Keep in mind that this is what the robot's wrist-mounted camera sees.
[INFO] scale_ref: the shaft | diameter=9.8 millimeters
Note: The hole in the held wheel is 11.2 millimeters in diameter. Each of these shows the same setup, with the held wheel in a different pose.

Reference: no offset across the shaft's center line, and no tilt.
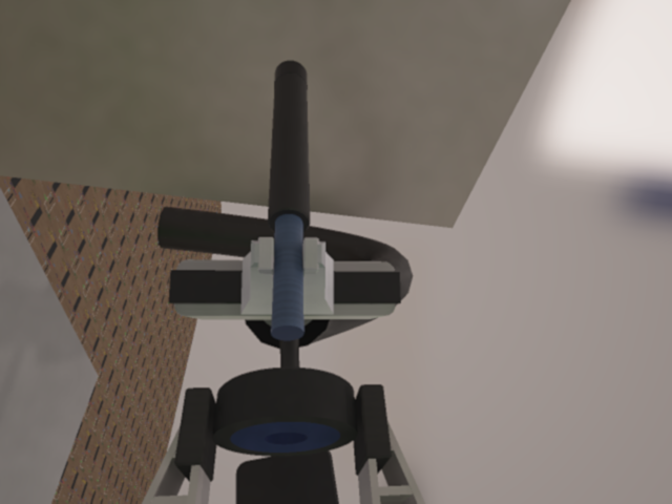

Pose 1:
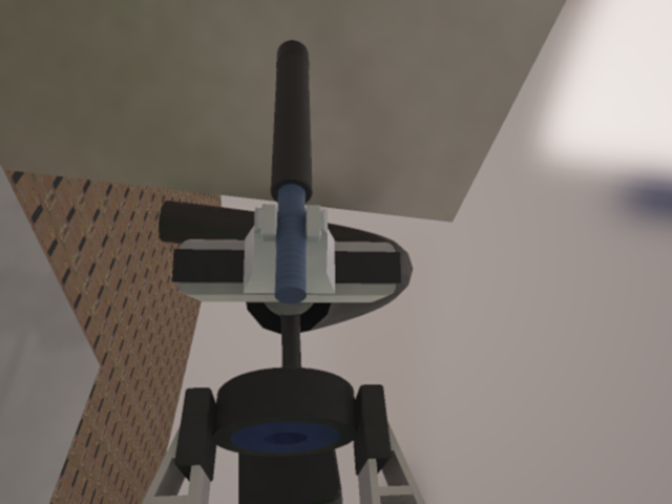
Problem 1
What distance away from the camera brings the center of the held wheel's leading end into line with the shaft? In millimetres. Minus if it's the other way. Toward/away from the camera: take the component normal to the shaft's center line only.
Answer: -4.5

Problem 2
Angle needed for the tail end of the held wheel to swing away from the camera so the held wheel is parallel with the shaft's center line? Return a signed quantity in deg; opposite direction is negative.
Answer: 0
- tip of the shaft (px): (290, 295)
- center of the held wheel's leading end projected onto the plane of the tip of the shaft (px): (287, 303)

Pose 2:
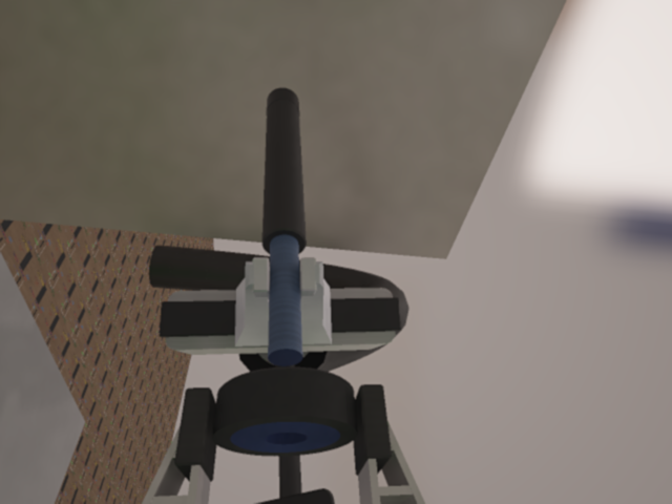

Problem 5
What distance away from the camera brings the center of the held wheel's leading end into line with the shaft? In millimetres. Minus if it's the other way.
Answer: -4.0

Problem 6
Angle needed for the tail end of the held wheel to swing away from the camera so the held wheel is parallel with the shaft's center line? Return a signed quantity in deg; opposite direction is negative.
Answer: -5
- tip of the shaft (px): (285, 357)
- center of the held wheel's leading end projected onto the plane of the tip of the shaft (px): (286, 364)

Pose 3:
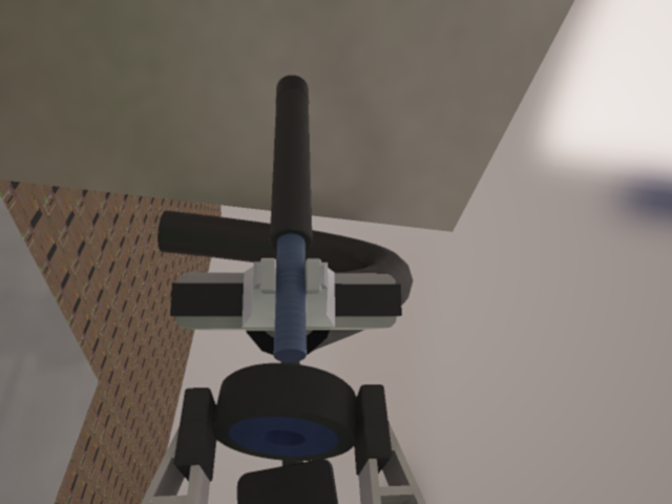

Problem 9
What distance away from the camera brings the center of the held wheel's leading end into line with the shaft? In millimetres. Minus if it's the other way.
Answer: 4.2

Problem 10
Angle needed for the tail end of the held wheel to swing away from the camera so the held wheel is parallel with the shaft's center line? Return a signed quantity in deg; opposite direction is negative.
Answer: 4
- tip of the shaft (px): (290, 356)
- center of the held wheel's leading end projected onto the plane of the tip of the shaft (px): (289, 349)
